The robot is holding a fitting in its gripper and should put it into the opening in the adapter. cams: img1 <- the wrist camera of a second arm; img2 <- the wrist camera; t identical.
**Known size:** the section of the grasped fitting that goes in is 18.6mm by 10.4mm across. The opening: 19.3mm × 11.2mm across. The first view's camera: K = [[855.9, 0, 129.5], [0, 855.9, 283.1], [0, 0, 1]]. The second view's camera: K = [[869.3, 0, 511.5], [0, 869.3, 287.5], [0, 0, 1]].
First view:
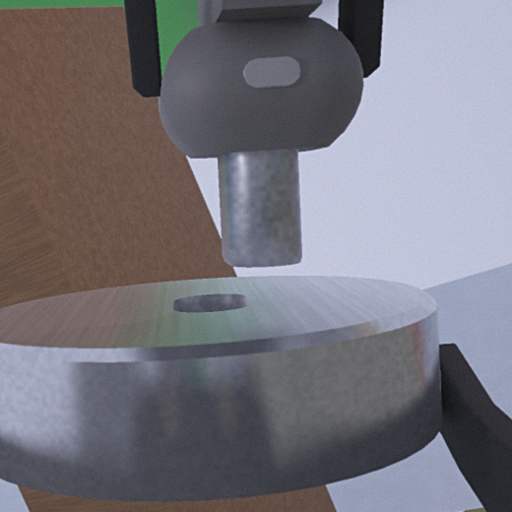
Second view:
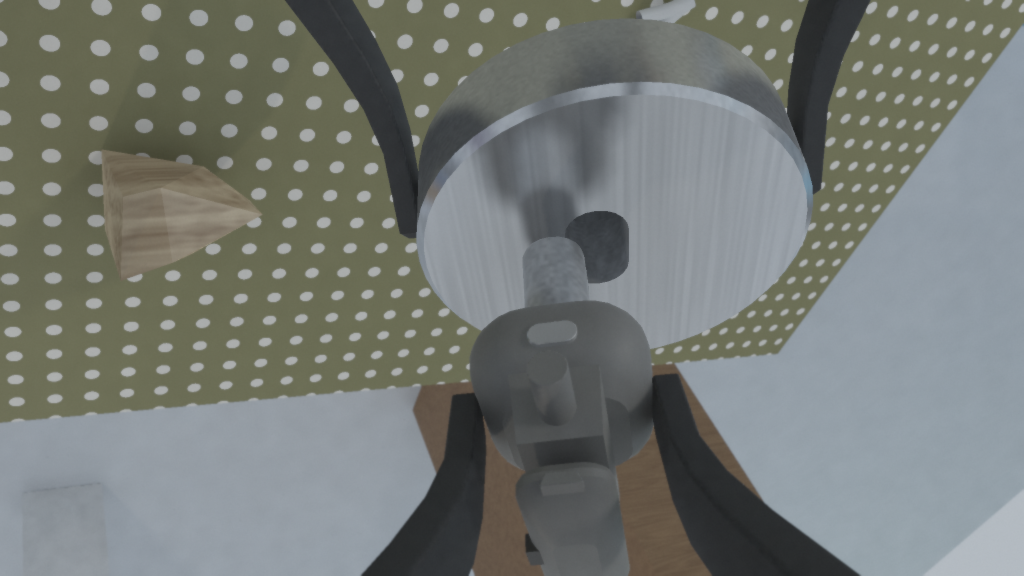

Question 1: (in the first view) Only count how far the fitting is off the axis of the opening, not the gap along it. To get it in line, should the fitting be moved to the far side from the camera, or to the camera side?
To the far side from the camera, 2 mm.
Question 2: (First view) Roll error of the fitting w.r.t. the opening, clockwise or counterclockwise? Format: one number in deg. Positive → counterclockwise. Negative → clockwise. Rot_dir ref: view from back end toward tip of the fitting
4
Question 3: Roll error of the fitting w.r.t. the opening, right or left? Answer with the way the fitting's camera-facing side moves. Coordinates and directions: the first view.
Right
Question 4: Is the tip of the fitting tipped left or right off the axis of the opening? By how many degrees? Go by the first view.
1° left
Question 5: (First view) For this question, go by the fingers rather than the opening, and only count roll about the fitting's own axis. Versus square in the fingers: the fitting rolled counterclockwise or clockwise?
Counterclockwise
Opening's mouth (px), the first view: [210, 302]
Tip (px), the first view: [261, 261]
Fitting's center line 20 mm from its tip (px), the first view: [254, 122]
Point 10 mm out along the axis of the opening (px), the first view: [205, 235]
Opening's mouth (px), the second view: [597, 248]
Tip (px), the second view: [555, 271]
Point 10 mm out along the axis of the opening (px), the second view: [603, 292]
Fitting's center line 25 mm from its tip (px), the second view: [565, 395]
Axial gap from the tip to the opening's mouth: 6 mm
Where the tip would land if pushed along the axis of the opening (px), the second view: [553, 246]
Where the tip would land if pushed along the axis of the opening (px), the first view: [263, 300]
